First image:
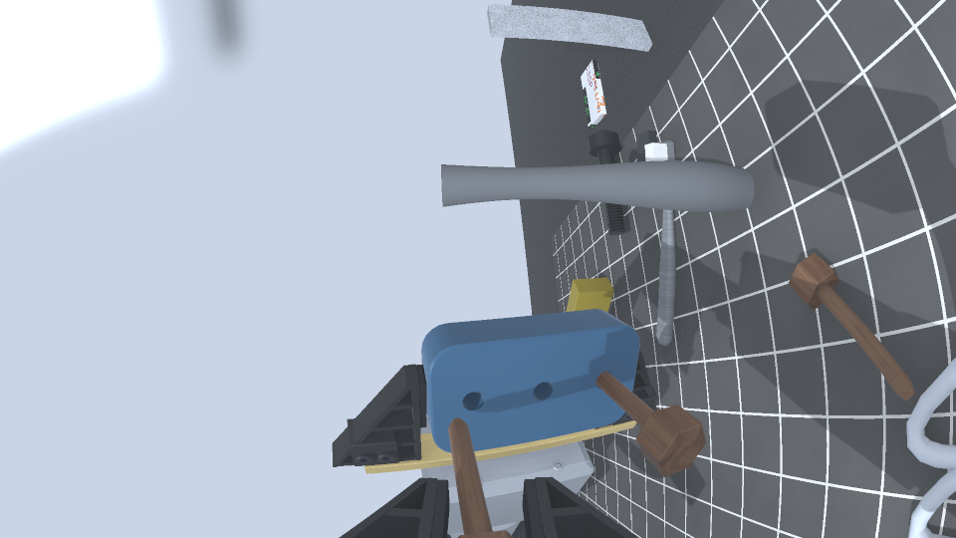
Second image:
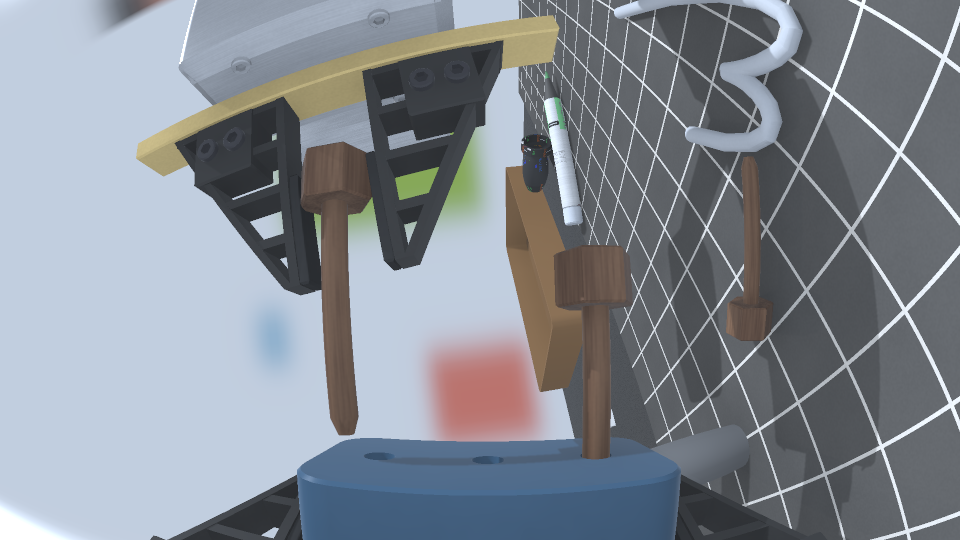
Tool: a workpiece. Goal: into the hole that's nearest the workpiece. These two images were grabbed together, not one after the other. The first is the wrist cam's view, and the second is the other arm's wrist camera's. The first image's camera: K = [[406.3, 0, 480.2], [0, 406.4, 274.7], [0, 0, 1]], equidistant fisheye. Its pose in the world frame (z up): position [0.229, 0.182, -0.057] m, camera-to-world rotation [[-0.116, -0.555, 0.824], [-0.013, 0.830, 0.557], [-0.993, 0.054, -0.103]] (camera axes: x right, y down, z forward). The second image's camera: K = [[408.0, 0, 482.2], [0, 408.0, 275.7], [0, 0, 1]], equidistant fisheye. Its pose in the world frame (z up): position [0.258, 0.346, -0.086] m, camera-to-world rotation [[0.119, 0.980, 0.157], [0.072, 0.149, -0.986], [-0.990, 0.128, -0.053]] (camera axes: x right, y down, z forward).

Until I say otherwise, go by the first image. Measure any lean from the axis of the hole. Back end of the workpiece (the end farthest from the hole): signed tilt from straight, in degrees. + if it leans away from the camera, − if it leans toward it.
-2.1°
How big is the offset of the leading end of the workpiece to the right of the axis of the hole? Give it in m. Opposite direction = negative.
-0.0065
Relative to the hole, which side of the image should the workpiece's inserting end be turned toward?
Left
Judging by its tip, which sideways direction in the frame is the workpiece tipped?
Right
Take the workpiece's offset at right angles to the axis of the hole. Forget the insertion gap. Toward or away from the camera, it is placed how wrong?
Too far away from the camera
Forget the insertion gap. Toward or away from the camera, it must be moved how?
Toward the camera
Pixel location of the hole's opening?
(473, 401)
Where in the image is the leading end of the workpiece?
(457, 422)
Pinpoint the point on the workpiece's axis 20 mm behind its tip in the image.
(465, 467)
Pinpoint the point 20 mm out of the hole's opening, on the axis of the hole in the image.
(492, 441)
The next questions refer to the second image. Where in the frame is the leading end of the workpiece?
(346, 434)
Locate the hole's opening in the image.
(379, 456)
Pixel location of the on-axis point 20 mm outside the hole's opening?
(378, 358)
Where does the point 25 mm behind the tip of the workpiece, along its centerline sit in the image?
(336, 308)
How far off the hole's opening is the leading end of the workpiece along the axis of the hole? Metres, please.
0.0048 m
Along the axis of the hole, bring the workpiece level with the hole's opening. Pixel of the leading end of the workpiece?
(347, 457)
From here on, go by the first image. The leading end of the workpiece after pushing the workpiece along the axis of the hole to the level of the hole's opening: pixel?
(454, 413)
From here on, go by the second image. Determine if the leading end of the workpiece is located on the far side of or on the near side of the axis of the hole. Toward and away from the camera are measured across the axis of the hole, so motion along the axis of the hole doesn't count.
Near side
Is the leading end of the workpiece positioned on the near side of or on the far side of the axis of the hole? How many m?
0.0015 m to the near side
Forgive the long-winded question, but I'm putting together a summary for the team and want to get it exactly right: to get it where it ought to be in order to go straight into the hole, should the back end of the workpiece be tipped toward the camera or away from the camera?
Toward
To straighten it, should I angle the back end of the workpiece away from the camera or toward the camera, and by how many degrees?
Toward the camera, 2.1 degrees
